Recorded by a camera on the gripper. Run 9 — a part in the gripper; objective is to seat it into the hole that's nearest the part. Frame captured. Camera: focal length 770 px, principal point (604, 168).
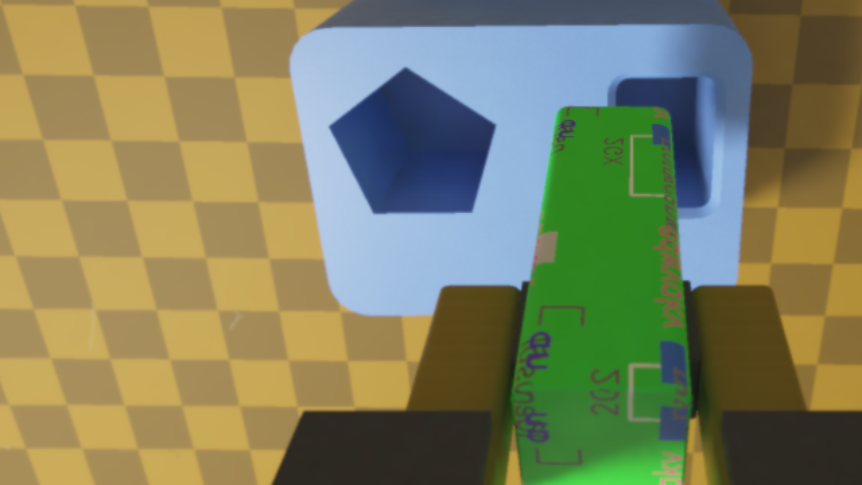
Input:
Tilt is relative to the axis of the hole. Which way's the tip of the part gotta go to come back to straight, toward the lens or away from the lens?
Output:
Away

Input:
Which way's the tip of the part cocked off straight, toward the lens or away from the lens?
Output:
Toward

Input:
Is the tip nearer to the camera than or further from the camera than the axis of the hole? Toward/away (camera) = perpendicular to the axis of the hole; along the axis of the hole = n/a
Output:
nearer

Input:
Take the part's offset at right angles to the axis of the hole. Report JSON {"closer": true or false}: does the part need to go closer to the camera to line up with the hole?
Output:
{"closer": false}

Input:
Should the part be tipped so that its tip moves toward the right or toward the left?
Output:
Its tip should move toward the left.

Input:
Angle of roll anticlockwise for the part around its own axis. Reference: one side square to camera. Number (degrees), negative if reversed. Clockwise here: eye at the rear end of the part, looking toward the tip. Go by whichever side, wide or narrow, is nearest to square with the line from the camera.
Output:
2
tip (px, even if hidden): (612, 174)
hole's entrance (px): (665, 148)
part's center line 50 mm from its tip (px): (605, 380)
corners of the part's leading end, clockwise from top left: (556, 106), (668, 108), (662, 235), (562, 233)
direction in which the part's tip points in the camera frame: [0.03, -0.58, 0.81]
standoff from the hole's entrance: 25.7 mm
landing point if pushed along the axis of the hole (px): (610, 127)
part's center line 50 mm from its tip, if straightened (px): (618, 327)
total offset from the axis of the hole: 13.6 mm
